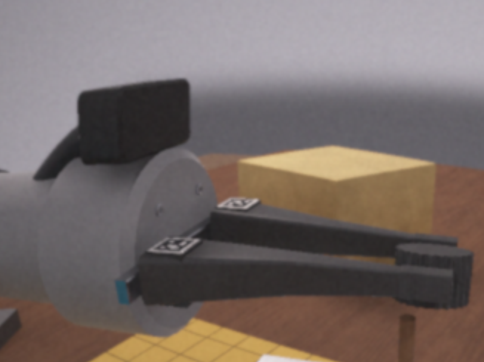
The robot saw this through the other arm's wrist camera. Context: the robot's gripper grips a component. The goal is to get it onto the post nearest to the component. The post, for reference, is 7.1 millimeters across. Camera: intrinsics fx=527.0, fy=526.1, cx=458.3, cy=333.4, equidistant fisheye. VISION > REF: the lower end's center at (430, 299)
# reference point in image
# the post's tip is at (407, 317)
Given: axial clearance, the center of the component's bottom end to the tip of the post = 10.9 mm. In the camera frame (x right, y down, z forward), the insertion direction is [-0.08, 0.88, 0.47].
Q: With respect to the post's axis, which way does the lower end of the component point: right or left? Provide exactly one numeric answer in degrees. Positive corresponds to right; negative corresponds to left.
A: -2

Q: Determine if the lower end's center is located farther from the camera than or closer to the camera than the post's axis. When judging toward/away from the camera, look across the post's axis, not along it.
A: closer

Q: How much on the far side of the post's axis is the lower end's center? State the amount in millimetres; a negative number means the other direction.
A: -4.6

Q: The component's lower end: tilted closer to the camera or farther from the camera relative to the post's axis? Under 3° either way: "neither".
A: closer

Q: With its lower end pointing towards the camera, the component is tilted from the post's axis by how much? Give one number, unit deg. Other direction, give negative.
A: 10
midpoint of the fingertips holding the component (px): (454, 267)
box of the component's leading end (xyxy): [395, 291, 465, 309]
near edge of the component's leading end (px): (431, 308)
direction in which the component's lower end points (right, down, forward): [-0.10, 0.95, 0.30]
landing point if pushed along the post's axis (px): (429, 323)
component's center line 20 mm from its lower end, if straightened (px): (433, 252)
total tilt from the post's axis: 11°
